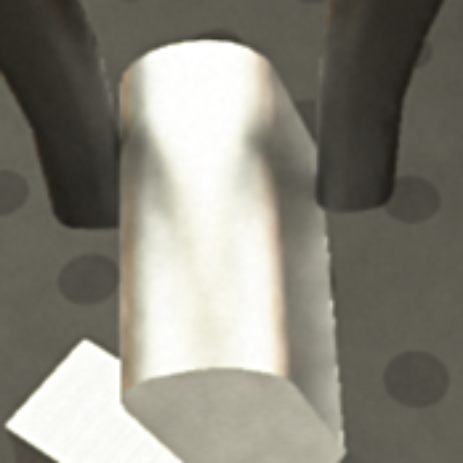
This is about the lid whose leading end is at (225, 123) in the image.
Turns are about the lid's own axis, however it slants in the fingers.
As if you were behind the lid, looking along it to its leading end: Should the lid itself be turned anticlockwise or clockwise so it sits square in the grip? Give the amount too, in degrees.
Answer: clockwise, 15 degrees
